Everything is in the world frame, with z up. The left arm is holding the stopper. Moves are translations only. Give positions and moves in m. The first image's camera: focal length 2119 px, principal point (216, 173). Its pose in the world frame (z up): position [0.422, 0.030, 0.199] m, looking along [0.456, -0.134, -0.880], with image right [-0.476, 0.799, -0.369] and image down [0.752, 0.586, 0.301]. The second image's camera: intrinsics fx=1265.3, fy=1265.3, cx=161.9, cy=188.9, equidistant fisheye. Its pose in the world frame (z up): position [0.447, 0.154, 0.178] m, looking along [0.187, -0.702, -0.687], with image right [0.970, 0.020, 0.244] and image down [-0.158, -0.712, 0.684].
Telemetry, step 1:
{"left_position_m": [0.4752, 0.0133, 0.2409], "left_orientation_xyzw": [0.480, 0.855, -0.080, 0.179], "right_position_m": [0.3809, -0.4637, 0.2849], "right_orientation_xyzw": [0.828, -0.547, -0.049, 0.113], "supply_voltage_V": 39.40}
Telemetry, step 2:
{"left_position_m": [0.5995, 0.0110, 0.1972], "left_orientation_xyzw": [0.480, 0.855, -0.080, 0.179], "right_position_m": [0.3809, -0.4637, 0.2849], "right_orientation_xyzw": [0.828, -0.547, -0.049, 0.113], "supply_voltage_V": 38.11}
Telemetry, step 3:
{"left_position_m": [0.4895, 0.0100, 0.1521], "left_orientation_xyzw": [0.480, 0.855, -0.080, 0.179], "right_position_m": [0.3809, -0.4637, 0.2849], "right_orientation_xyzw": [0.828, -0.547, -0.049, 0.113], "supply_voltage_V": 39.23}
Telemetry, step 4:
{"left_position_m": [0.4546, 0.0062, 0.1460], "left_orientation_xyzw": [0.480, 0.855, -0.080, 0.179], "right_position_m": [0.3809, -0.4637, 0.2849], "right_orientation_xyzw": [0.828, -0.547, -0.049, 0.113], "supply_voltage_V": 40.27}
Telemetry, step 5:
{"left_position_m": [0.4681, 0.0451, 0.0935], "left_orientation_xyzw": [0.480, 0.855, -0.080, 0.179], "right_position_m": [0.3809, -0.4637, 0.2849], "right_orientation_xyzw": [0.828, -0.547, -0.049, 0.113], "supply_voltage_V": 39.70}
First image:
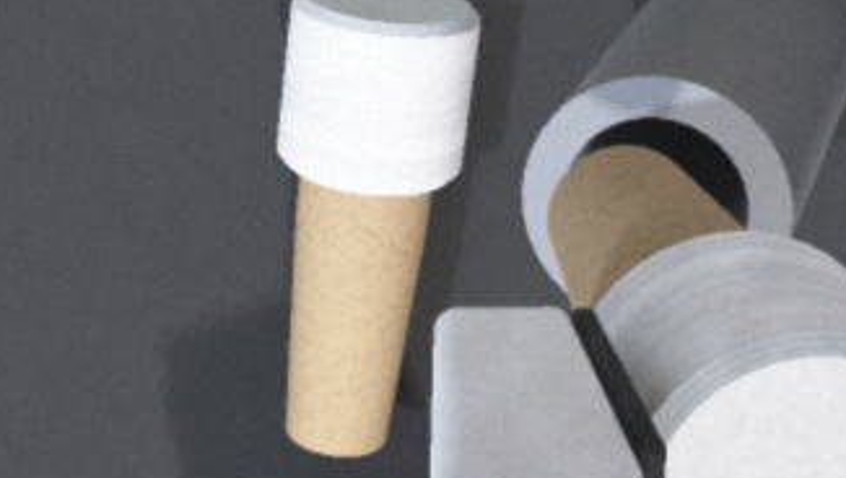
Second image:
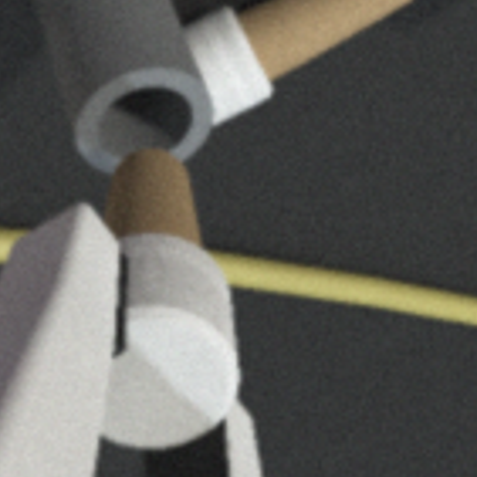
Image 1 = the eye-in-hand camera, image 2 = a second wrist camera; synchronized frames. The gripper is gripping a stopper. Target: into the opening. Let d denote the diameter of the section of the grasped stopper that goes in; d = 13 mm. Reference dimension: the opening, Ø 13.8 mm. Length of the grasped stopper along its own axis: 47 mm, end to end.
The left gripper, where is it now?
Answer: [0.4681, 0.0451, 0.0935]
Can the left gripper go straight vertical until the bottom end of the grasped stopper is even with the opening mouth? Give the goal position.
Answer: [0.4681, 0.0451, 0.0836]
